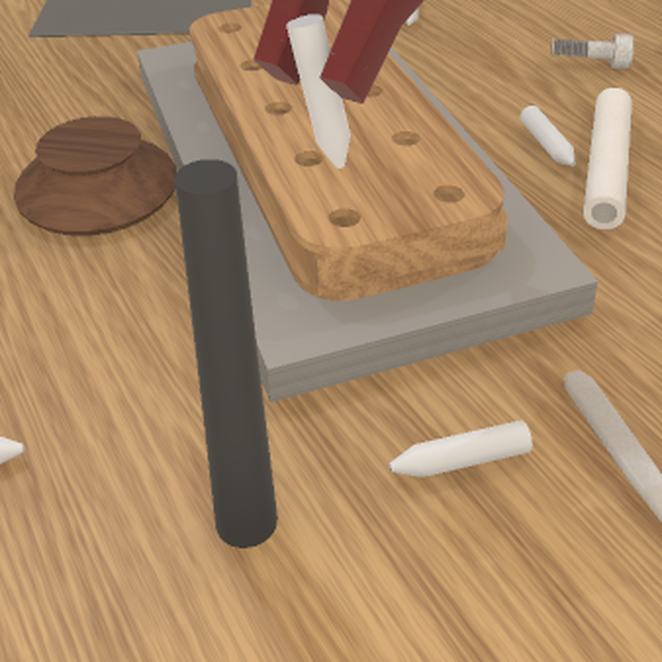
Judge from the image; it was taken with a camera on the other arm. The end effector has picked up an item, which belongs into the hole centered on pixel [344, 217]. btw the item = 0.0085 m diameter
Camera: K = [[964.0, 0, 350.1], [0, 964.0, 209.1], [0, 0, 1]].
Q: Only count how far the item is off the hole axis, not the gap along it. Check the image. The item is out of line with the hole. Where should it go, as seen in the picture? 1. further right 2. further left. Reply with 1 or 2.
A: 1
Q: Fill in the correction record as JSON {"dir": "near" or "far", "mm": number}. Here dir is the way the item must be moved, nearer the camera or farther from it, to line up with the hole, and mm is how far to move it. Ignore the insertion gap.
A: {"dir": "far", "mm": 32.1}
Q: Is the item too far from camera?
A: No
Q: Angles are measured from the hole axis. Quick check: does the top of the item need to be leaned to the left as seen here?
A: No.
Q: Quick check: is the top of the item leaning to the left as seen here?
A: Yes.
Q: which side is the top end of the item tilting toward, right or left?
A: left
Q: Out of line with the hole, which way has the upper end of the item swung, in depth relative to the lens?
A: Away from the lens
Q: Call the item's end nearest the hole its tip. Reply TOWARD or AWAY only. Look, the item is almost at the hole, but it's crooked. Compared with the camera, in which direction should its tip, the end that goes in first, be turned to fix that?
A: AWAY
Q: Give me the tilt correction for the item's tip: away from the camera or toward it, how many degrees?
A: Away from the camera, 8°
